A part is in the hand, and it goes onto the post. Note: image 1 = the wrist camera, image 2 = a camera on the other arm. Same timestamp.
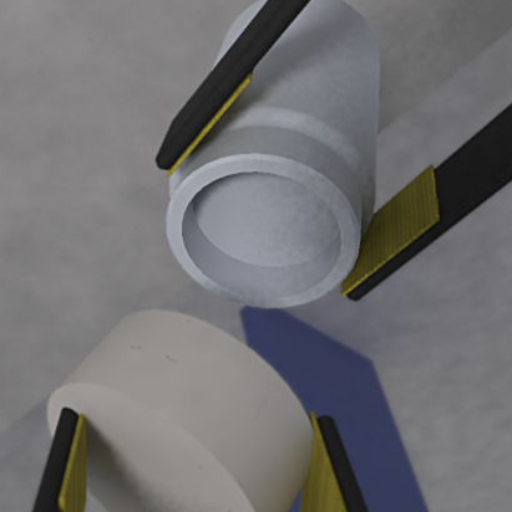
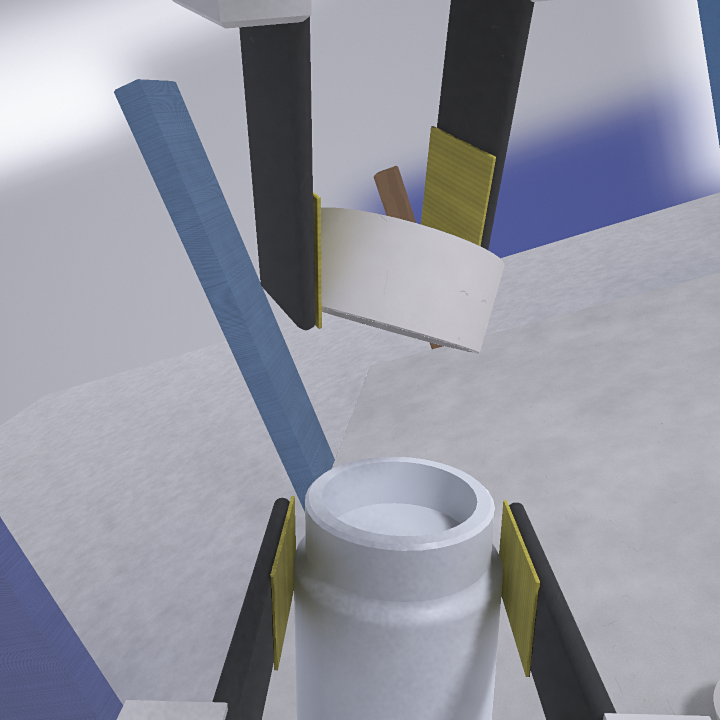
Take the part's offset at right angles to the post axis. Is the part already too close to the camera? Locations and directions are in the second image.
No
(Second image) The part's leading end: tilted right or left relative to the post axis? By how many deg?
14 deg left
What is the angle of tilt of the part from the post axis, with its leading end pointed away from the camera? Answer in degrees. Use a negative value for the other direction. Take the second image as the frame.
-14
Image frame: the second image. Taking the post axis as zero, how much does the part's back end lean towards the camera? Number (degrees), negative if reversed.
-14
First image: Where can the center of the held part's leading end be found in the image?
(206, 402)
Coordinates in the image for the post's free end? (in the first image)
(259, 238)
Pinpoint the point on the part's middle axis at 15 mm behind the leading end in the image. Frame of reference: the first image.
(164, 458)
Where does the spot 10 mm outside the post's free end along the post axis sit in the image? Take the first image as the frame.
(252, 268)
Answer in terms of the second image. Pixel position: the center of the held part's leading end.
(382, 327)
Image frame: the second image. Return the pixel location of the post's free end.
(399, 494)
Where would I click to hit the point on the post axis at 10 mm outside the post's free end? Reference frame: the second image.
(400, 452)
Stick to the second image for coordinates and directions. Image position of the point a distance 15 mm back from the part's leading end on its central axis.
(399, 264)
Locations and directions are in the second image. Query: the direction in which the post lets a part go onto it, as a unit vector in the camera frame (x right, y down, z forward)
[-0.01, 0.97, 0.25]
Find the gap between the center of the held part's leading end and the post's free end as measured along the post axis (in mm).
34.9
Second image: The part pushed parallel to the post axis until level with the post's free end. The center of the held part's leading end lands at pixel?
(379, 465)
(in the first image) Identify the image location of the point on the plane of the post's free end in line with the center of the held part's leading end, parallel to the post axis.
(234, 285)
